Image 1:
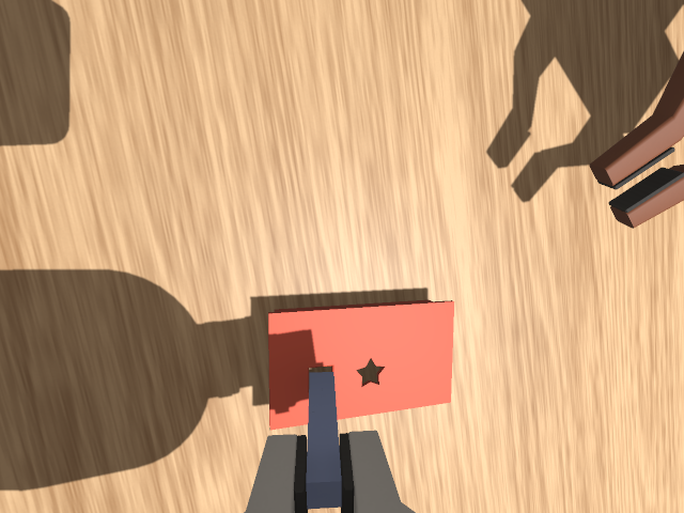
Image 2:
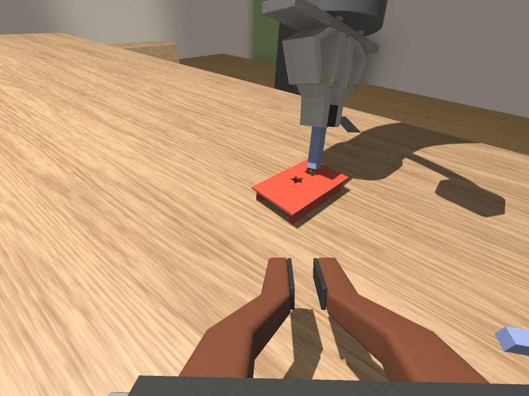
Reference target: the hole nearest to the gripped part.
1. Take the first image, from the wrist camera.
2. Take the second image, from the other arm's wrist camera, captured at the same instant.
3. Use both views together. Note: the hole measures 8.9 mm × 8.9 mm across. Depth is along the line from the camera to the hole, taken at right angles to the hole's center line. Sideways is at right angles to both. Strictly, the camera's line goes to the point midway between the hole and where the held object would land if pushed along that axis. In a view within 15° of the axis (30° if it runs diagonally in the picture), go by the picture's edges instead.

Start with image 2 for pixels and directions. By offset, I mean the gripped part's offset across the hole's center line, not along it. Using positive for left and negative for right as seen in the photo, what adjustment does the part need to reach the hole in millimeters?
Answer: +1.1 mm
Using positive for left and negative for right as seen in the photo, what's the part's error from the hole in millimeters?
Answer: -1.1 mm
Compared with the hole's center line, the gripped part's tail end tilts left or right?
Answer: Left
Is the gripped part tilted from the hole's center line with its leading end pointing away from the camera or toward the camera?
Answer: Toward
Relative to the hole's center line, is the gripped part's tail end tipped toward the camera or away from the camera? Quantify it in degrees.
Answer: Away, 18 deg
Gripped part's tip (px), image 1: (322, 382)
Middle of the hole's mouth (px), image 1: (320, 379)
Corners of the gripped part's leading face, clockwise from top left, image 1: (309, 372), (333, 371), (334, 391), (310, 392)
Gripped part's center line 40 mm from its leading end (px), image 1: (323, 483)
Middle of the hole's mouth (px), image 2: (311, 171)
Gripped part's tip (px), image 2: (313, 167)
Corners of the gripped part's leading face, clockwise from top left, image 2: (307, 167), (312, 166), (320, 167), (315, 169)
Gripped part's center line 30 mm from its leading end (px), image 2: (318, 131)
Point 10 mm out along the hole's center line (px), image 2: (313, 161)
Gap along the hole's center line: 0.0045 m
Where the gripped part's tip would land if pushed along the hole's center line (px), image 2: (312, 172)
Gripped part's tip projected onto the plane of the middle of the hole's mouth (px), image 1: (319, 377)
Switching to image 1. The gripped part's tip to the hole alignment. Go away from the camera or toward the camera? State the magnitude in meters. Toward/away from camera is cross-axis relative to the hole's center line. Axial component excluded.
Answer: Away, 0.0011 m
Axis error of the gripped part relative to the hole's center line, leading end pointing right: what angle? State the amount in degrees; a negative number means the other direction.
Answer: 17
